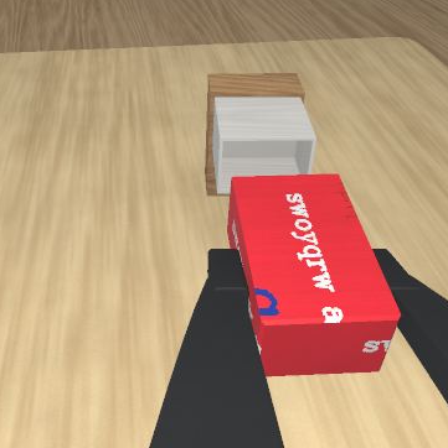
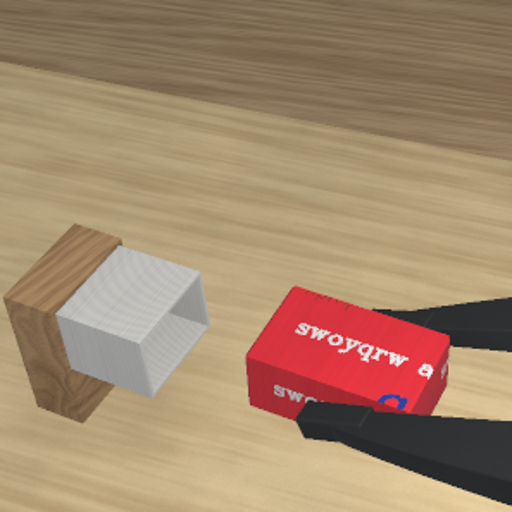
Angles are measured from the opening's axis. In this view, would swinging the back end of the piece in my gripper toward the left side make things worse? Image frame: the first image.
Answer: No

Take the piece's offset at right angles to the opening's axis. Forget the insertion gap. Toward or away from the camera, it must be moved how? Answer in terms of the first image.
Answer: Away from the camera

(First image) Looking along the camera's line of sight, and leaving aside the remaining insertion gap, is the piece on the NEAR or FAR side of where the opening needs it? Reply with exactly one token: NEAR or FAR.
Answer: NEAR

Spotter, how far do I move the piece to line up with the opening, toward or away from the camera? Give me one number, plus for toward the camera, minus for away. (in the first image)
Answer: -15 mm

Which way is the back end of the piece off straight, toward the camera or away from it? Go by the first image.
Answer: Away from the camera, by 4°.

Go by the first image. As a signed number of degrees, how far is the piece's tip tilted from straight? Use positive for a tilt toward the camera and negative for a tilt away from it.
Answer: +4°
